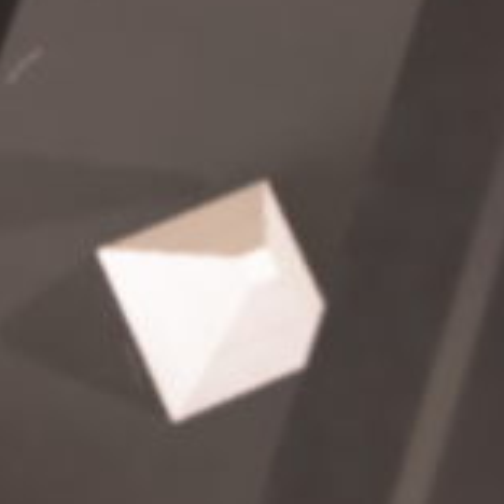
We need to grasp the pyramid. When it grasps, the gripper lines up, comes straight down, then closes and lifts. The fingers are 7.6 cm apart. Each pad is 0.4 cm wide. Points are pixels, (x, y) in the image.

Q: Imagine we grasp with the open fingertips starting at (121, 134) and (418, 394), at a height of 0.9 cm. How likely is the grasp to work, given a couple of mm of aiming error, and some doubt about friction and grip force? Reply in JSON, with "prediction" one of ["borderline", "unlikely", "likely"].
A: {"prediction": "borderline"}
